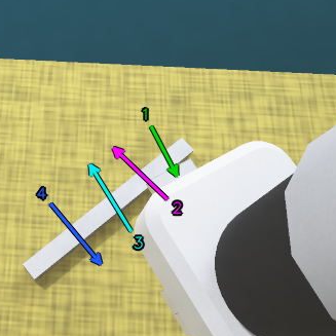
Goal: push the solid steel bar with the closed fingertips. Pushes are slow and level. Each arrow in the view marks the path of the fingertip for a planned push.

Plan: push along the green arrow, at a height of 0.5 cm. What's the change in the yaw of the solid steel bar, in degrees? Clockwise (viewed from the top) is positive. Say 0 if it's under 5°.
17
